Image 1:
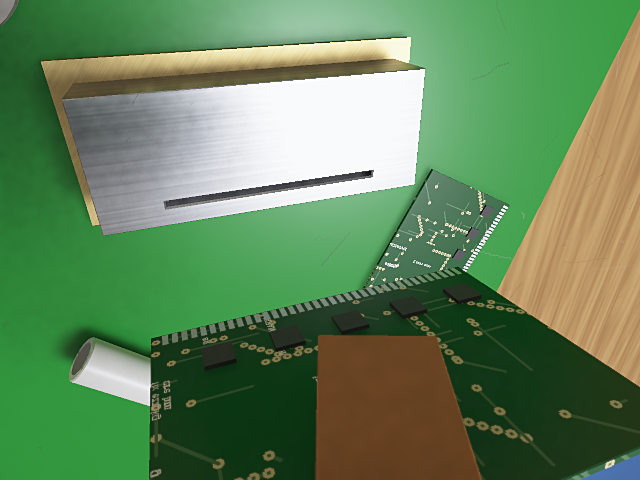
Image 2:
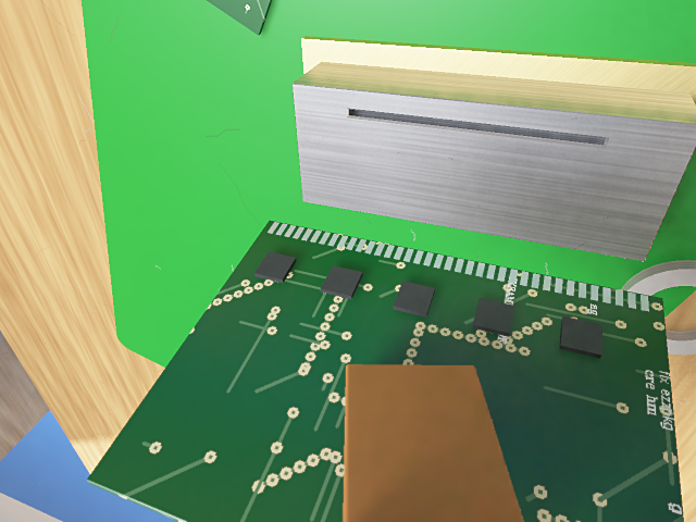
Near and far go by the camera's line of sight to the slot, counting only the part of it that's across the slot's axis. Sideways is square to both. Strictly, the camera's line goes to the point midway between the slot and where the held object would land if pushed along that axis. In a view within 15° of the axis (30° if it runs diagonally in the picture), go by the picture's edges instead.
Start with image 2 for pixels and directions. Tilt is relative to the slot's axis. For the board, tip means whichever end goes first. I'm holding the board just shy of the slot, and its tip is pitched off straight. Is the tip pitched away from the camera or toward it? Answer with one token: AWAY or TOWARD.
TOWARD
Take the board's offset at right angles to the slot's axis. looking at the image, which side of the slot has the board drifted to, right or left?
right
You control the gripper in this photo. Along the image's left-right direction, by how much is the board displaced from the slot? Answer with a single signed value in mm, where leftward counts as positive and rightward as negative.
-6 mm
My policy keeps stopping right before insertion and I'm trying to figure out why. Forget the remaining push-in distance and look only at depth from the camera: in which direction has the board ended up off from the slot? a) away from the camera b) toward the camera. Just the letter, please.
b
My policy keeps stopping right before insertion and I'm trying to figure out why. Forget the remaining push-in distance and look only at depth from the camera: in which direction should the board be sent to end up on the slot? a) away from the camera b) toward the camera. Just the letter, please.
a
